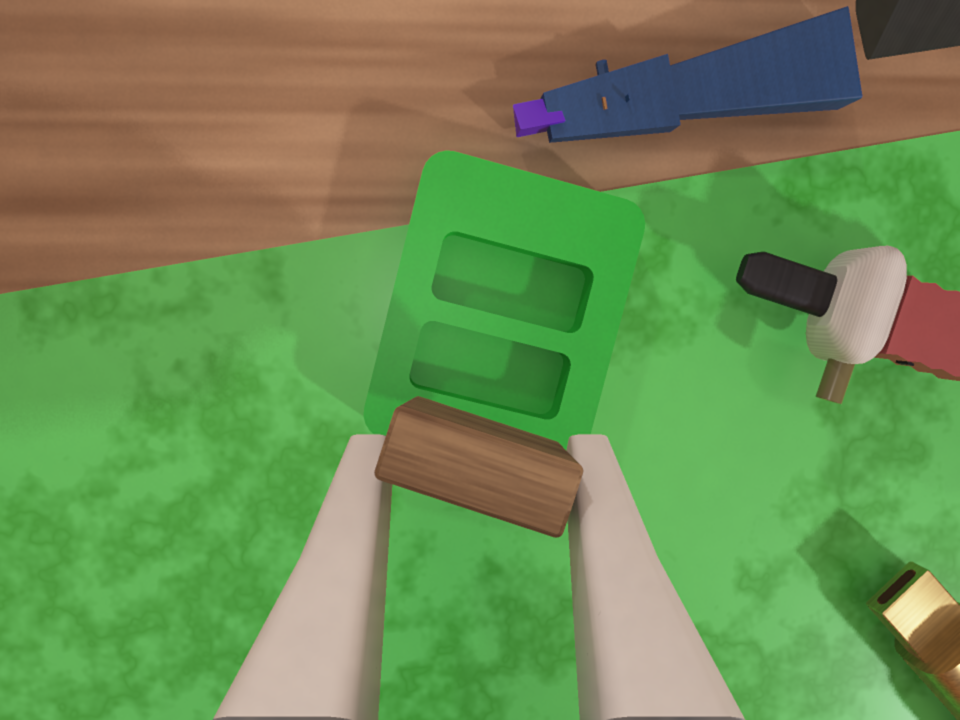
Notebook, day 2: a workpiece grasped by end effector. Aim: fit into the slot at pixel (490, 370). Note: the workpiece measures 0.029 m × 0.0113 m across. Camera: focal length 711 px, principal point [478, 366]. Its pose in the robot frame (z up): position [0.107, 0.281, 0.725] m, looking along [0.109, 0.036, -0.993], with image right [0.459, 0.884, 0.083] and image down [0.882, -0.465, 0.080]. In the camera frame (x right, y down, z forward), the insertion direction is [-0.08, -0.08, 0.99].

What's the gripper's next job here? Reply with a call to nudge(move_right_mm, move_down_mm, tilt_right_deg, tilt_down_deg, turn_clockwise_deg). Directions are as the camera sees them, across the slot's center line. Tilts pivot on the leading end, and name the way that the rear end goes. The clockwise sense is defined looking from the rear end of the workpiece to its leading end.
nudge(3.6, -13.2, 5, 4, -4)

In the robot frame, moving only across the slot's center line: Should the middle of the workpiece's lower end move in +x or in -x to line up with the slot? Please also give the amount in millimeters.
-x, 10.0 mm

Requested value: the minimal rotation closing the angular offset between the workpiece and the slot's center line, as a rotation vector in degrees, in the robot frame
[-2, 6, 0]

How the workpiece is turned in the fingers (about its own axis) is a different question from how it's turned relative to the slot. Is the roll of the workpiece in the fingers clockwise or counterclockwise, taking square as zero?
Clockwise

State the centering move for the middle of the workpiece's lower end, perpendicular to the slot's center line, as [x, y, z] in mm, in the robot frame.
[-10.0, 9.2, 0.0]

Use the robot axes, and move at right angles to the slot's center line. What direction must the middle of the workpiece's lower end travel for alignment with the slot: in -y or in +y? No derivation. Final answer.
+y

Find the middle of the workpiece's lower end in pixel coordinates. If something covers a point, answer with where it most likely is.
[478, 447]

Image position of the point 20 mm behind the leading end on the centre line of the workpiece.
[478, 462]

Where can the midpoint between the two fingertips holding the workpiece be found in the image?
[478, 449]

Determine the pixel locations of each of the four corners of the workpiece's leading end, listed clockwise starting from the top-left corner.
[417, 399], [556, 445], [540, 495], [400, 449]

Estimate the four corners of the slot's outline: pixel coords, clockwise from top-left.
[423, 318], [573, 356], [556, 422], [406, 385]

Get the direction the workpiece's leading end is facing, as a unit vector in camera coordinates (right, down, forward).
[0.00, -0.01, 1.00]

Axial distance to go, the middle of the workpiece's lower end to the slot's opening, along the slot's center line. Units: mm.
Hard to tell from nearly end-on: probably 4 to 20 mm. A side view would settle it.

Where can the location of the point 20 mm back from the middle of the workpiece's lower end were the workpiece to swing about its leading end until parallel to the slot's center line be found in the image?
[489, 471]

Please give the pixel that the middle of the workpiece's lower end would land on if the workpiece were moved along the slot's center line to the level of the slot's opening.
[473, 434]
